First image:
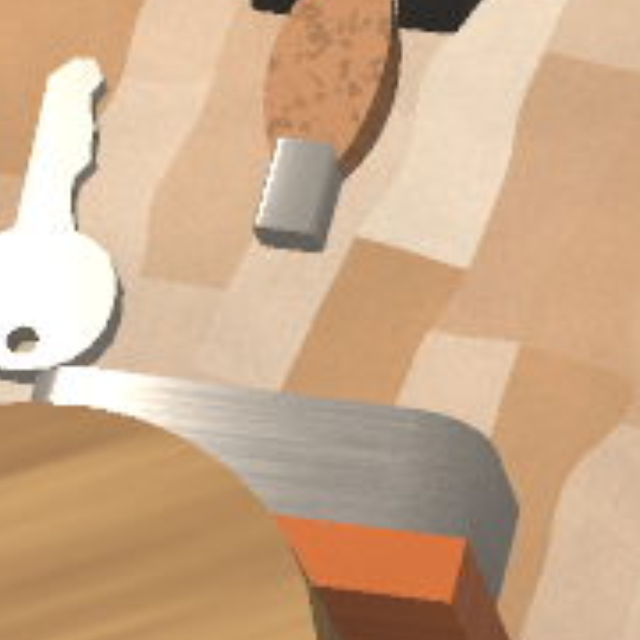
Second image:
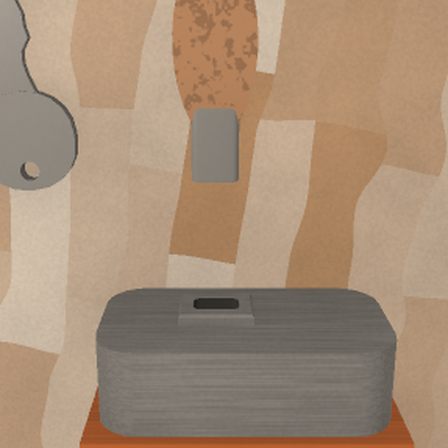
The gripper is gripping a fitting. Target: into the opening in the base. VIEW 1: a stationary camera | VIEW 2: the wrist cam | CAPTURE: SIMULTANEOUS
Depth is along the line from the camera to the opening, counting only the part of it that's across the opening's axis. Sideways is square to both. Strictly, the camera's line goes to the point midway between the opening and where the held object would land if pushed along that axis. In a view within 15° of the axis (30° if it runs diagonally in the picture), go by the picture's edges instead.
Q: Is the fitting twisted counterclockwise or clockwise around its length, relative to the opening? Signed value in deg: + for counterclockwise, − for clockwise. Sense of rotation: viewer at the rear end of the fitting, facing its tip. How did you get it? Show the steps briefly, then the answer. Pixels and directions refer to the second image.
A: Across its tip, its midline runs from (191, 179) to (238, 179)
Matched to the opening, that would run from (191, 179) to (238, 179)
So it's rolled about 0°
Answer: 0
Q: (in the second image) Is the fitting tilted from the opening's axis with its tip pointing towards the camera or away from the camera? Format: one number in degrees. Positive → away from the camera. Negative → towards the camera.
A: 0
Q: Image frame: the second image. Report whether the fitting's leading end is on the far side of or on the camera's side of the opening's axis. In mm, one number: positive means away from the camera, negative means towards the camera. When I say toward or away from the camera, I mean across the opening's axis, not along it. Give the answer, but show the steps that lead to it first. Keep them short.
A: The second image: tip at (215, 179), opening at (216, 303)
The first image: tip at (287, 240), opening at (245, 436)
Let g be the gap along the axis, d the offset away from the second image's camera, and s the offset to the right in the second image
s ≈ -0.2 mm
In the second image it looks 21.0 mm out along the axis: 0.92 g + 0.4 d = 21.0
In the first image it looks 23.2 mm out along the axis: 0.91 g - 0.4 d + 0.15 s = 23.2
Solving: g = 24.2 mm, d = -3.1 mm
Answer: -3.1
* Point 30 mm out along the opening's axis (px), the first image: (307, 213)
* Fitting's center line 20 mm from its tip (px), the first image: (327, 95)
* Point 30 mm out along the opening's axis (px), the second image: (216, 142)
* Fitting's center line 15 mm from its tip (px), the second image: (215, 90)
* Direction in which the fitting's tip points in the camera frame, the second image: [0.00, 0.96, 0.28]
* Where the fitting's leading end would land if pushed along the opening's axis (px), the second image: (215, 310)
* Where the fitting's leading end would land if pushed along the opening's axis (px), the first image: (236, 422)
